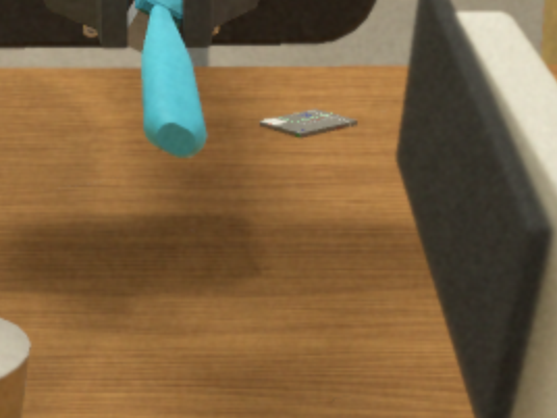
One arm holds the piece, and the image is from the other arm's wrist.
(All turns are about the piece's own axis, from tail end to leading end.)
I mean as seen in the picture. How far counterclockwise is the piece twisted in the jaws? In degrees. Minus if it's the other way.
-30
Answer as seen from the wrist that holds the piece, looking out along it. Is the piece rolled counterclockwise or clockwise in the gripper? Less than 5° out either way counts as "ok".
counterclockwise
